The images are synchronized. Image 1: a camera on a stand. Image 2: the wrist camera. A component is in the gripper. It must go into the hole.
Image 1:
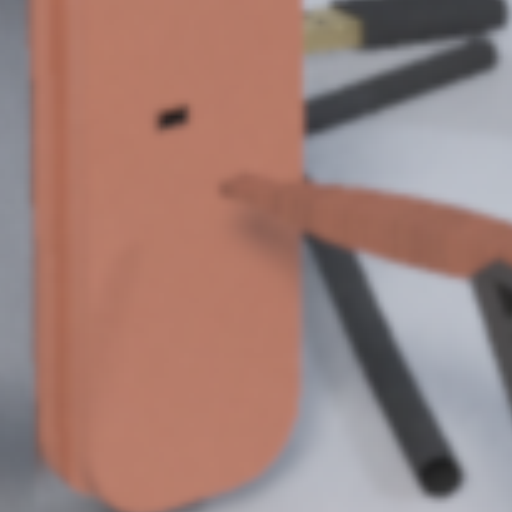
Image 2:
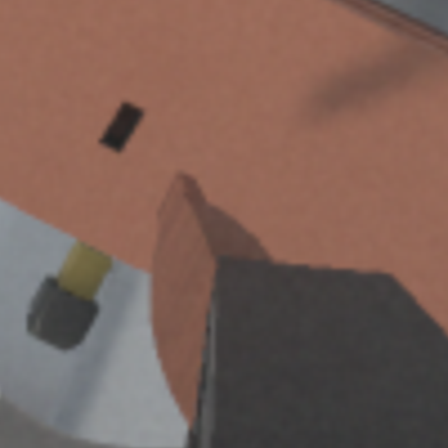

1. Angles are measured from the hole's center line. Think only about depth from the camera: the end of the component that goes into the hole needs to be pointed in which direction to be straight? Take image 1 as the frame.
Away from the camera
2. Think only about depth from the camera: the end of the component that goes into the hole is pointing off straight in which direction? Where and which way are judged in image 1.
Toward the camera
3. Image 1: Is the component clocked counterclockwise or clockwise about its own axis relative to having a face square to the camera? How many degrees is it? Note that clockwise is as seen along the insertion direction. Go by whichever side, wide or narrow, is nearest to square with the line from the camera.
Unclear from this view: somewhere between 0.0° and 42.0° counterclockwise. A closer look or another angle would help.
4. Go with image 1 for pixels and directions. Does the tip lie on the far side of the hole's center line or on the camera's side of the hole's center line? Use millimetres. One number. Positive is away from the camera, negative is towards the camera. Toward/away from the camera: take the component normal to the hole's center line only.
2.8
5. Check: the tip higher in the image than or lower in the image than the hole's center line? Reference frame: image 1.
Lower
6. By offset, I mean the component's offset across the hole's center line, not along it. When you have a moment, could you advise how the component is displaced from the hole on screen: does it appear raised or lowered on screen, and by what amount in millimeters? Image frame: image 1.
Lowered, 5.1 mm
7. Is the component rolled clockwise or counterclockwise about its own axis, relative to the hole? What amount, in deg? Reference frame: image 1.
Counterclockwise, 3.1°
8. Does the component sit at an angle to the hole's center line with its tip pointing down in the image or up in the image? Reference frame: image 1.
Down
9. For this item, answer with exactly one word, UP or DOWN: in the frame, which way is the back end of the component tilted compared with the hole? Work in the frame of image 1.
UP
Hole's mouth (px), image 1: (172, 118)
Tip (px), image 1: (231, 183)
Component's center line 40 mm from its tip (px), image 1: (494, 252)
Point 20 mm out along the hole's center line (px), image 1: (277, 156)
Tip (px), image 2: (175, 195)
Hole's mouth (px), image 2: (122, 127)
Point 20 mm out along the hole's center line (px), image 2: (113, 208)
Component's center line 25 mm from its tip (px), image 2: (206, 280)
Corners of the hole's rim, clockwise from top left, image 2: (124, 102), (143, 112), (119, 151), (100, 142)
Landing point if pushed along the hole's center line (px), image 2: (175, 152)
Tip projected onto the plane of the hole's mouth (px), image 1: (174, 162)
